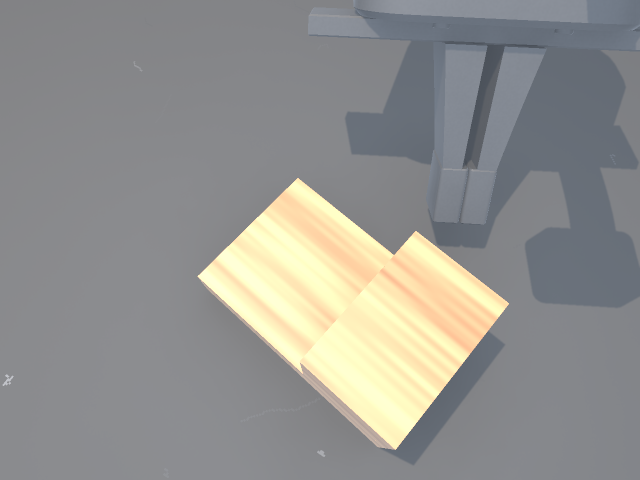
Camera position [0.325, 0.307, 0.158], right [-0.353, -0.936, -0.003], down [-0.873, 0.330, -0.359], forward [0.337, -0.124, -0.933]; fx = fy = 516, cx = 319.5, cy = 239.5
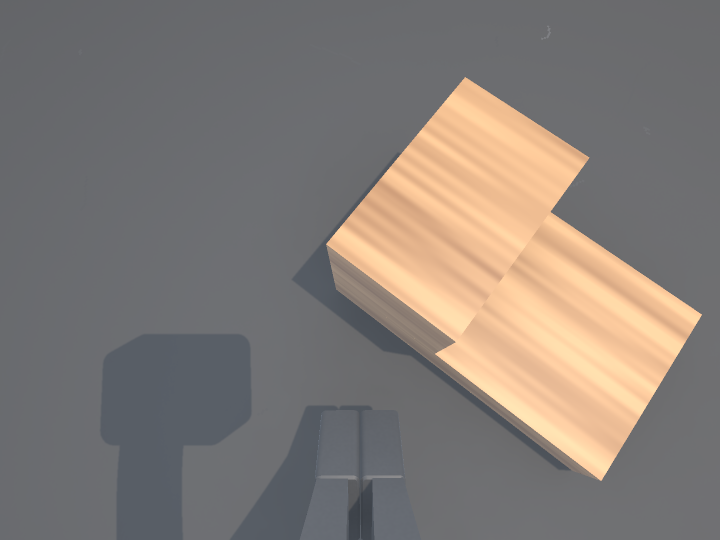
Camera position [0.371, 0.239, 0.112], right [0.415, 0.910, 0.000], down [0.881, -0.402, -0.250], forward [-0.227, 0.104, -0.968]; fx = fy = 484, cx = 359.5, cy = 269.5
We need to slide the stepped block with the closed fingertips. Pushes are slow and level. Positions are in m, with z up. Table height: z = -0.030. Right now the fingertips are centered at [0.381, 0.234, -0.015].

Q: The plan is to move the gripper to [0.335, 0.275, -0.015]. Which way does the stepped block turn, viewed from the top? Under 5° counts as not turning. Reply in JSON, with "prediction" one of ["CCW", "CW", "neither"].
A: {"prediction": "CW"}
